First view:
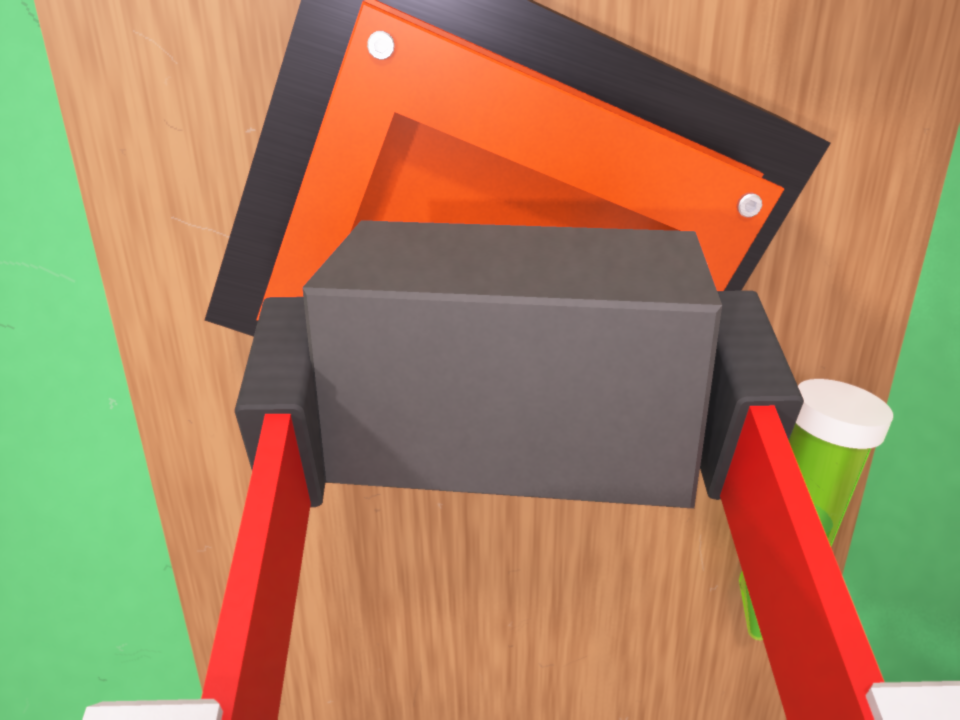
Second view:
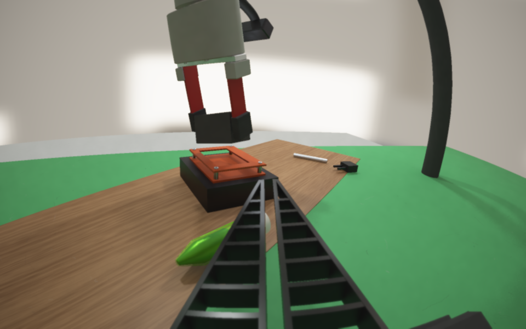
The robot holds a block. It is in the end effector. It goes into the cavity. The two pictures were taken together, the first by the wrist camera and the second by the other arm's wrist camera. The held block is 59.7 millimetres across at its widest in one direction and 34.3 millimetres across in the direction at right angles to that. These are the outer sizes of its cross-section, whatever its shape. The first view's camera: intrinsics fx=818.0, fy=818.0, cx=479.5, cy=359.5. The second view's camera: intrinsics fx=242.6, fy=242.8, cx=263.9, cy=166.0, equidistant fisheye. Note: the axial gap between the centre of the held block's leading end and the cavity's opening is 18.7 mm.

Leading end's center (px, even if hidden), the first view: (523, 312)
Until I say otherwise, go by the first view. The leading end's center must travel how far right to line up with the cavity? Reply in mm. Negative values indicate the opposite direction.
0.0
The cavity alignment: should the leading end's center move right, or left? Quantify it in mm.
0.0 mm
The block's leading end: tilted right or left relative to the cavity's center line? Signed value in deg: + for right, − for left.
+10
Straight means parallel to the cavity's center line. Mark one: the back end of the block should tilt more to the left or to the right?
right
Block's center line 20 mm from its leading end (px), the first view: (513, 359)
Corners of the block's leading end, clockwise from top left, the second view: (197, 143), (215, 140), (249, 140), (231, 143)
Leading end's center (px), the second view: (222, 141)
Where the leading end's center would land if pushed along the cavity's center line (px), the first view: (512, 275)
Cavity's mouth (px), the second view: (222, 156)
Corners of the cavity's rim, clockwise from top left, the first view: (394, 111), (697, 237), (606, 398), (325, 299)
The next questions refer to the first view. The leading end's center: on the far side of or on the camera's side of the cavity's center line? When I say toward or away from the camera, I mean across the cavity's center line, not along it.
Far side
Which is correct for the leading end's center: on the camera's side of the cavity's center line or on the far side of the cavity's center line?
Far side
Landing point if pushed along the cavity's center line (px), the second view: (222, 156)
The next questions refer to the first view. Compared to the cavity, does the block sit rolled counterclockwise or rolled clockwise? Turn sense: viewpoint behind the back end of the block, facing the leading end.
Counterclockwise
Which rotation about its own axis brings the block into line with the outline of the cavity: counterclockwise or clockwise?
Clockwise
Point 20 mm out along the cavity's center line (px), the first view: (521, 308)
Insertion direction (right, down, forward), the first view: [-0.07, -0.47, 0.88]
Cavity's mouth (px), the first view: (510, 268)
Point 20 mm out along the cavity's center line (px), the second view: (223, 140)
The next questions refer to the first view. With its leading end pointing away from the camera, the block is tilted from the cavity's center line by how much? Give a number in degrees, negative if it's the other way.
+4
